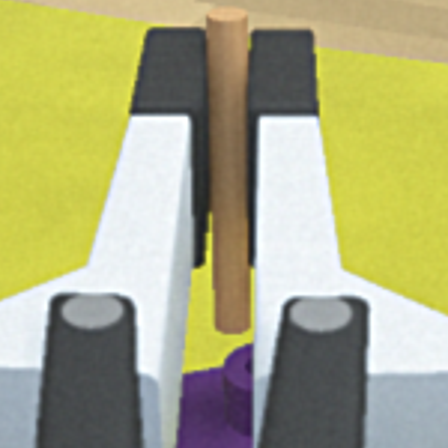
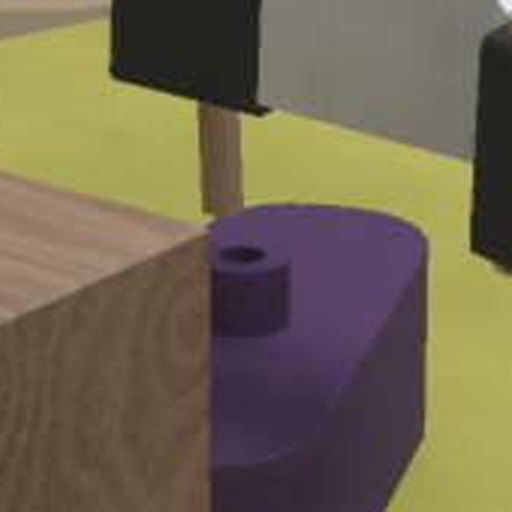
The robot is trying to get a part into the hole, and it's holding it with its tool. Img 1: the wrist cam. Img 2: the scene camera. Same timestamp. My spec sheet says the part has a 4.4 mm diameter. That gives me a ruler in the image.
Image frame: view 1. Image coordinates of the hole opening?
(266, 365)
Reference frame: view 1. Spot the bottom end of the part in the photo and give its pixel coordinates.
(232, 325)
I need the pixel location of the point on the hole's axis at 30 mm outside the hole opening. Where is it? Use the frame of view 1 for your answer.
(265, 150)
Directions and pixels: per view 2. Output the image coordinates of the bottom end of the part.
(222, 209)
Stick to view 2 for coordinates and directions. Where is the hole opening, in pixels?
(241, 254)
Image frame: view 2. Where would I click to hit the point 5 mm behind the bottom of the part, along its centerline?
(220, 164)
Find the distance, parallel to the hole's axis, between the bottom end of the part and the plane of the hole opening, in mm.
6.3 mm
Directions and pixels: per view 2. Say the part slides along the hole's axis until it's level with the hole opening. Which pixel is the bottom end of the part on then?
(222, 265)
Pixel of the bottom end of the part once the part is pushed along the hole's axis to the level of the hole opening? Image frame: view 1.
(233, 366)
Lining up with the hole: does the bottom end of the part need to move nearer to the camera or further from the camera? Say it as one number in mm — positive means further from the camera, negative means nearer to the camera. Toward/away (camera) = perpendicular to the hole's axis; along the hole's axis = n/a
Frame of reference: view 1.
0.1
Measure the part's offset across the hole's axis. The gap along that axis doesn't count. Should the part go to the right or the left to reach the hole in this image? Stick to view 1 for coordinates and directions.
The right
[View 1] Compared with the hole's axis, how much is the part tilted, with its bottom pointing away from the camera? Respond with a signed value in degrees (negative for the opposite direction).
-3
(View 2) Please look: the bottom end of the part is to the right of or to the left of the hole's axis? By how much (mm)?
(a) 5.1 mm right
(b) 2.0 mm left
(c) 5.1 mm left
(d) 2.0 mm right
b
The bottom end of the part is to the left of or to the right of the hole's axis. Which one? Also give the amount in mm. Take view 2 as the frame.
2.0 mm left
